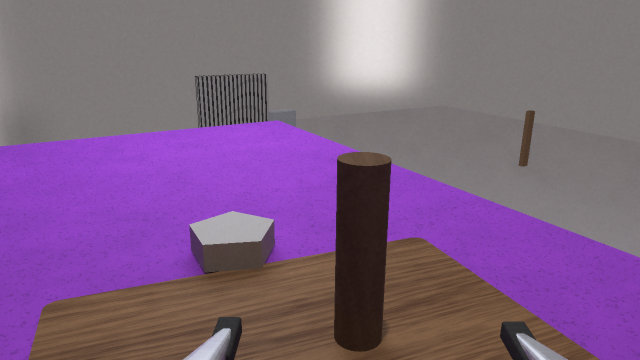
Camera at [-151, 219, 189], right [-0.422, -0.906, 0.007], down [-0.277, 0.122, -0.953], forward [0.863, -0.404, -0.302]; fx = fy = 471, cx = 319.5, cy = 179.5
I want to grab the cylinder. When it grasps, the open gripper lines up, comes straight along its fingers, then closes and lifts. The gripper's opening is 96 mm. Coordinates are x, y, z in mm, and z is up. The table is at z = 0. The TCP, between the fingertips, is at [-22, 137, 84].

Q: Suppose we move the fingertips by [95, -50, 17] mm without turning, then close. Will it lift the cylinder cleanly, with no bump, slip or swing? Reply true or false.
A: true

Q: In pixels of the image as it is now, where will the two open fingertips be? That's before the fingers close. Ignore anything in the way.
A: [278, 188] and [445, 191]

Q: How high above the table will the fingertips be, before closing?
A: 102 mm
